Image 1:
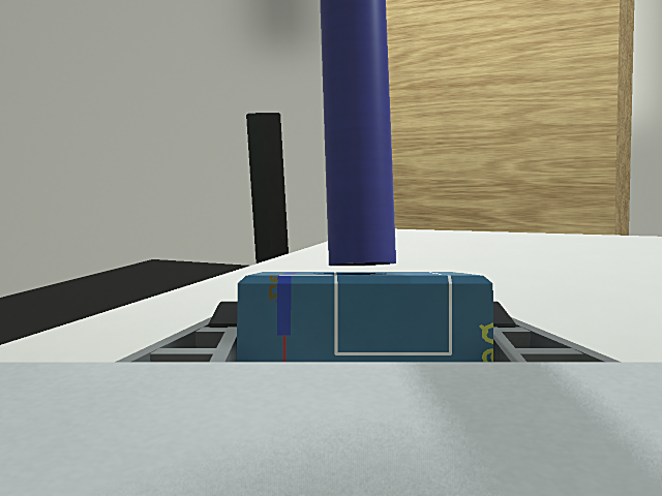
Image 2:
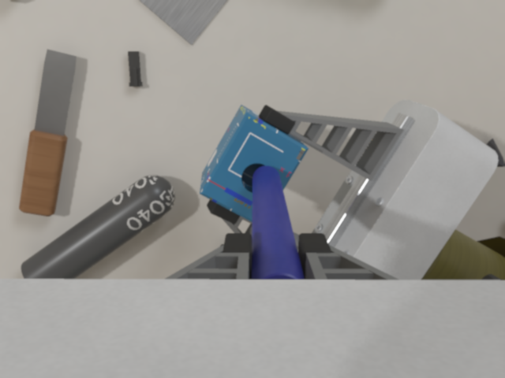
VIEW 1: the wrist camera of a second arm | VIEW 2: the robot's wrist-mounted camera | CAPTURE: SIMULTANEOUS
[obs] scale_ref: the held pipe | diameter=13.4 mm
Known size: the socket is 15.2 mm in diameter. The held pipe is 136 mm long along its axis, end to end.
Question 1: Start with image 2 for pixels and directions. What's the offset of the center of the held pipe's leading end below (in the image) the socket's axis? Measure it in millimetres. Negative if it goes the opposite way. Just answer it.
0
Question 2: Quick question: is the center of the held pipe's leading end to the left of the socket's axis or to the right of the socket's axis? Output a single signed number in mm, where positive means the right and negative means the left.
5
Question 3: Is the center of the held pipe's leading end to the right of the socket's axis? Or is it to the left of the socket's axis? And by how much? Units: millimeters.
Right, 5 mm
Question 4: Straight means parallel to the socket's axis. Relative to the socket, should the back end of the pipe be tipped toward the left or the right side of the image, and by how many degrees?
Toward the right side, 4 degrees
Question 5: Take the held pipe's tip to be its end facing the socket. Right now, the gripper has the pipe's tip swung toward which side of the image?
Right
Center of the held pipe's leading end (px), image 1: (362,264)
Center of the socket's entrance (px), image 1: (350,273)
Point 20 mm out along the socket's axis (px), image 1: (350,175)
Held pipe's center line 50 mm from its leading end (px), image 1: (353,19)
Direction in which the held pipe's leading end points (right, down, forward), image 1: [0.03, 1.00, -0.08]
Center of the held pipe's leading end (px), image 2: (266,179)
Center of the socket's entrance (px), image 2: (256,178)
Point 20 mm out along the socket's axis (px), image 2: (260,187)
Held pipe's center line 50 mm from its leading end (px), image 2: (269,205)
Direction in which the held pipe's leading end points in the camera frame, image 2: [0.00, -0.23, 0.97]
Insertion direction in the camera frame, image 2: [-0.07, -0.23, 0.97]
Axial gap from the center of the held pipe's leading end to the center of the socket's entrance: 2 mm
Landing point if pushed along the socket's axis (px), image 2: (265,178)
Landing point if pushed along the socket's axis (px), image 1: (362,274)
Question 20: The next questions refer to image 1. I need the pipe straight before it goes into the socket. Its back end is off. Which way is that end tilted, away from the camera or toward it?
Away from the camera.
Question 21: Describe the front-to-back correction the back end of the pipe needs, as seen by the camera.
Leaning toward the camera
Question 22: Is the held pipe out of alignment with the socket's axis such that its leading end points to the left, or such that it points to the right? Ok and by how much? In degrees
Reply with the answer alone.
Right, 2 degrees
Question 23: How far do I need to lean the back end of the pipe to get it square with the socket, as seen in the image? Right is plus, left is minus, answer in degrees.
2°
